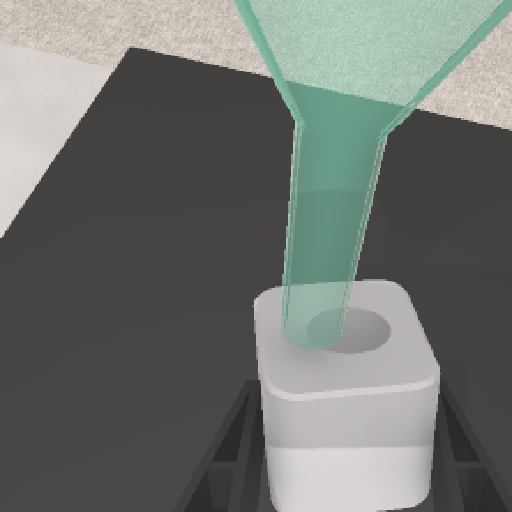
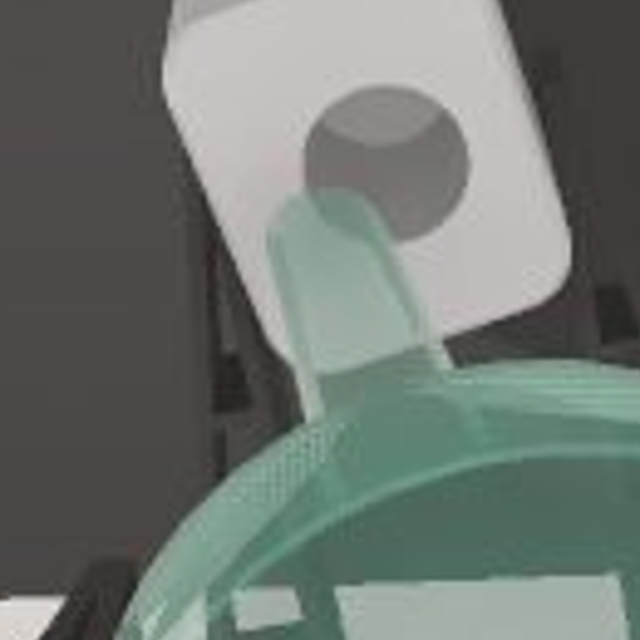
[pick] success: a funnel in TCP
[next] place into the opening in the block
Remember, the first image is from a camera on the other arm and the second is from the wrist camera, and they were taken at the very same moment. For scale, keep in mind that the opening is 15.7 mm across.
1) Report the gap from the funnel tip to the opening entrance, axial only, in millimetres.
3 mm
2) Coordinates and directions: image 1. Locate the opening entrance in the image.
x=348, y=329
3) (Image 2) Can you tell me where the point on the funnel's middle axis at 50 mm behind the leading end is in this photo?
x=430, y=532
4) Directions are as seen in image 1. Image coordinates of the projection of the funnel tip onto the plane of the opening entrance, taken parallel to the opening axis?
x=311, y=344
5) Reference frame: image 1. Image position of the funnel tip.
x=310, y=329
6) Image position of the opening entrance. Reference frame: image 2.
x=386, y=166
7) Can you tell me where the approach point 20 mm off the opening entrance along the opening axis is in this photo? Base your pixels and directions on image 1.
x=350, y=232
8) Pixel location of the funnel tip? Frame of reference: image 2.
x=324, y=240
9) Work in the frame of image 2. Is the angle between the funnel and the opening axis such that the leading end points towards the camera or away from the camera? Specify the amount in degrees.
towards, 4.6°
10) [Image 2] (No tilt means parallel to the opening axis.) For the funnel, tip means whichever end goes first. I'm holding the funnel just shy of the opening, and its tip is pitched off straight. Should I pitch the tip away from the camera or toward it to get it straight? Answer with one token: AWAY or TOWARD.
AWAY
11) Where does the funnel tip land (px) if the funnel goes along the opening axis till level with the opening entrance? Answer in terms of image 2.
x=324, y=228
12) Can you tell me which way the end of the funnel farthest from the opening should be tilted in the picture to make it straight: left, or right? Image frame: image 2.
Left
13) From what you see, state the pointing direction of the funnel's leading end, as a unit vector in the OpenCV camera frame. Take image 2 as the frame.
[-0.20, -0.55, 0.81]
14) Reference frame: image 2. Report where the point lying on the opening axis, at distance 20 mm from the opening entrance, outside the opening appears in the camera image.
x=392, y=248
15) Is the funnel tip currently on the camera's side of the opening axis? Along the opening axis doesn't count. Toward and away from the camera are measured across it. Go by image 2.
no
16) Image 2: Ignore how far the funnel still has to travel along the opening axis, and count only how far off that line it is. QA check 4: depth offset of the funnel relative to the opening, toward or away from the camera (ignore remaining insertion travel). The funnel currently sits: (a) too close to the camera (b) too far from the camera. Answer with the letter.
b
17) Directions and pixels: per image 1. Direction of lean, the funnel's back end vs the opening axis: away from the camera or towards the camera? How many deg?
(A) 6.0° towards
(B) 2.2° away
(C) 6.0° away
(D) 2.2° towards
A
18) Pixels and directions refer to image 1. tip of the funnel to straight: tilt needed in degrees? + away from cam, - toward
-6.0°
